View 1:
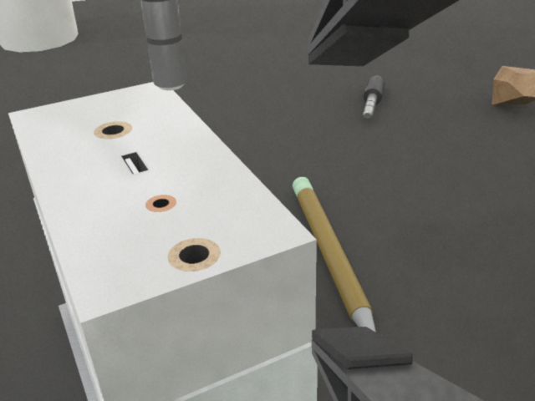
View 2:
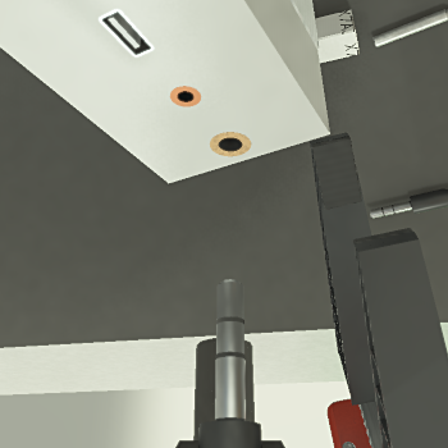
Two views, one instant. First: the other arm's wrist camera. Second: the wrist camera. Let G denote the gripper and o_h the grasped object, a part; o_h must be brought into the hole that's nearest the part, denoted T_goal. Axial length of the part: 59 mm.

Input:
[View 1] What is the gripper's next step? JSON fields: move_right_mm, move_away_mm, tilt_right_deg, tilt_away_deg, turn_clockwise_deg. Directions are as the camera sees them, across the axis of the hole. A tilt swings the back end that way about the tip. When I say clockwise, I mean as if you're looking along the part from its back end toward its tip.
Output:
{"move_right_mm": 0.0, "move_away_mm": 0.0, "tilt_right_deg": 0, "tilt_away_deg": 0, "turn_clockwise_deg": 0}
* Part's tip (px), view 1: x=170, y=85
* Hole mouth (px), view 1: x=194, y=254
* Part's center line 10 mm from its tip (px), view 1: x=163, y=33
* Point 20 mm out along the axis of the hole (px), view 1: x=184, y=180
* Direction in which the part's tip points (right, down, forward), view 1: [0.03, 0.82, 0.57]
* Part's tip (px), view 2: x=230, y=282
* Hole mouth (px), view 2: x=230, y=144
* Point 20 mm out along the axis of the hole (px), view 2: x=230, y=205
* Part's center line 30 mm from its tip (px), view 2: x=230, y=424
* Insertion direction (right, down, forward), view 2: [0.00, -0.80, 0.59]
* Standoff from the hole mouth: 41.1 mm
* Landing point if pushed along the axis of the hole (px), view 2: x=230, y=144
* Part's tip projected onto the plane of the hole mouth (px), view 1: x=194, y=254

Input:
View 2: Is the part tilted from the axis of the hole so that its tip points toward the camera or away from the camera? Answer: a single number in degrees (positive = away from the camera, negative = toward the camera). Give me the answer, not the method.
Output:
0.0

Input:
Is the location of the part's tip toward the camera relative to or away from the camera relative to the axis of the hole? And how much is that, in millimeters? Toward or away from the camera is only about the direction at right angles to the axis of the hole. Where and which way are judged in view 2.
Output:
0.0 mm

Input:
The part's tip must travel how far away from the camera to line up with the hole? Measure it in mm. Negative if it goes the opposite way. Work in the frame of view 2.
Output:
0.0

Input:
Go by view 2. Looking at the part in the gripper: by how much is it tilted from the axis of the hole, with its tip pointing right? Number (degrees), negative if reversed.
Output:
0.0
